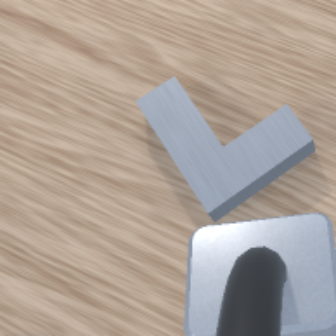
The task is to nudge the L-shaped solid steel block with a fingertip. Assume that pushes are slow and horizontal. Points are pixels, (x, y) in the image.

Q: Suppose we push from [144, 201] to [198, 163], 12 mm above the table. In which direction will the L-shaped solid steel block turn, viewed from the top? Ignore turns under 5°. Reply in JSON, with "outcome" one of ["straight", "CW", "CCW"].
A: {"outcome": "straight"}
